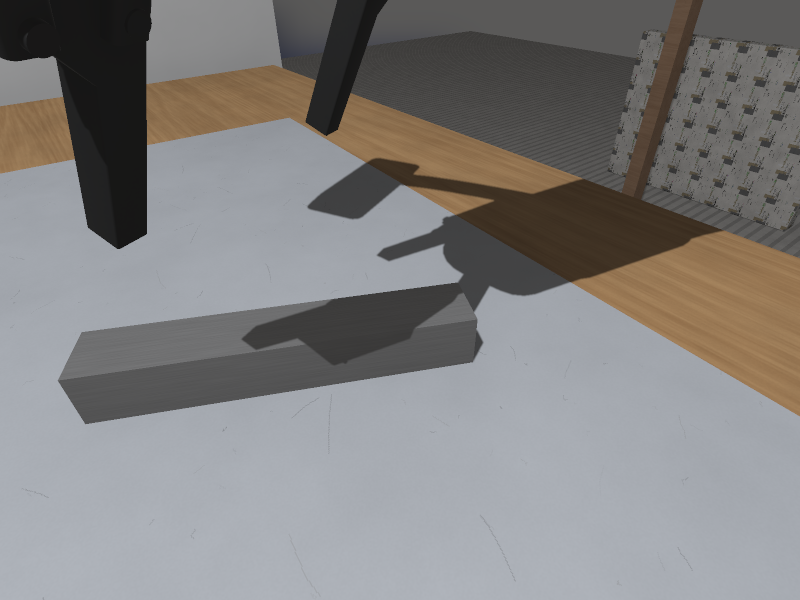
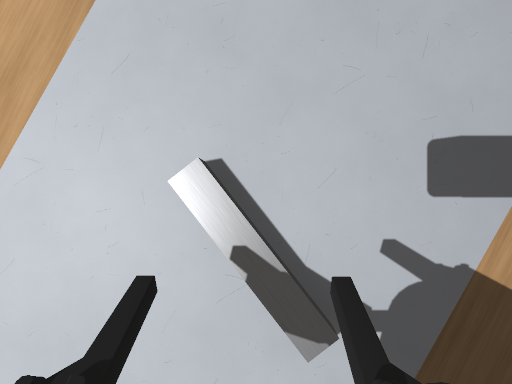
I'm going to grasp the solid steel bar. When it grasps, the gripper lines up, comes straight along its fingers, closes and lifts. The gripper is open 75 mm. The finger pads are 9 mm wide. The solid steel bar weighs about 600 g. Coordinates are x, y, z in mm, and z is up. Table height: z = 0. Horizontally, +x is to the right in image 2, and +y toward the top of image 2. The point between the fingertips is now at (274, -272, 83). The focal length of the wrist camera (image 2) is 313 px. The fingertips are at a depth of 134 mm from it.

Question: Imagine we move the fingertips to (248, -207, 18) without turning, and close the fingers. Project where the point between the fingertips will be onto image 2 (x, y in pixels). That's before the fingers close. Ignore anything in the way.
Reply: (208, 154)

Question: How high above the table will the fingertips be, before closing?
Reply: 18 mm

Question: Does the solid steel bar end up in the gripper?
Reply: No.
